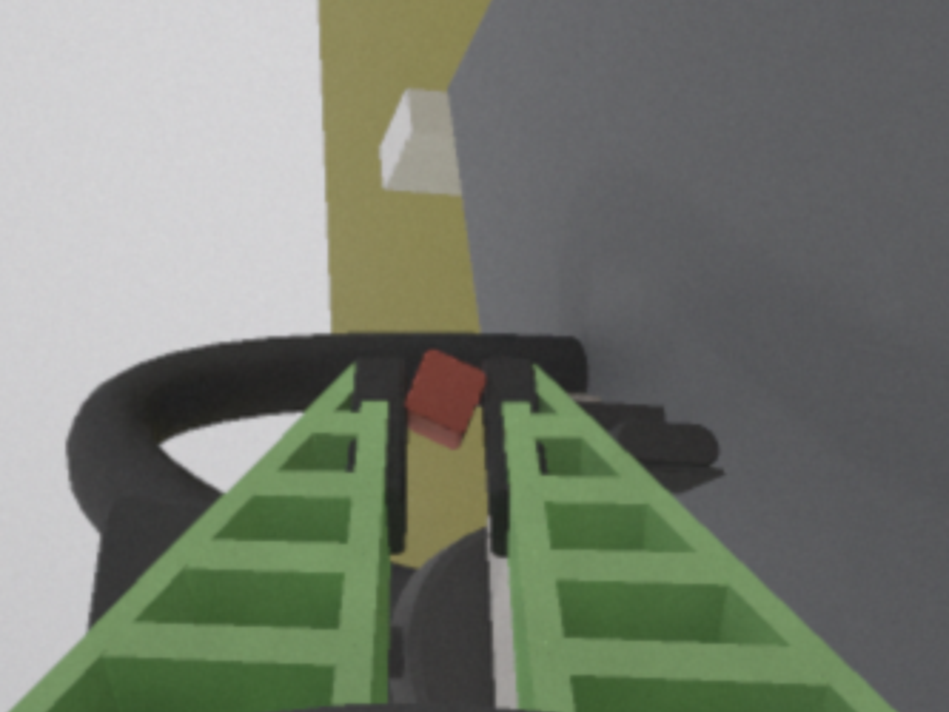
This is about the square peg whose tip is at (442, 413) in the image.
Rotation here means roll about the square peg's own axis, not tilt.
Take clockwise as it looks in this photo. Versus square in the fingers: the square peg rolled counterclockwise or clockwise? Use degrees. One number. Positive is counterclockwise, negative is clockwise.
-23

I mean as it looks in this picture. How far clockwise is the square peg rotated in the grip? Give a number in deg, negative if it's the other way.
23

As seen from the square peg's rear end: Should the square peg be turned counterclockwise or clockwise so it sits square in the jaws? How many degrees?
23 degrees counterclockwise

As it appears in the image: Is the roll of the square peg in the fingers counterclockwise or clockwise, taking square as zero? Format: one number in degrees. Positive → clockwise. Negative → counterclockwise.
23
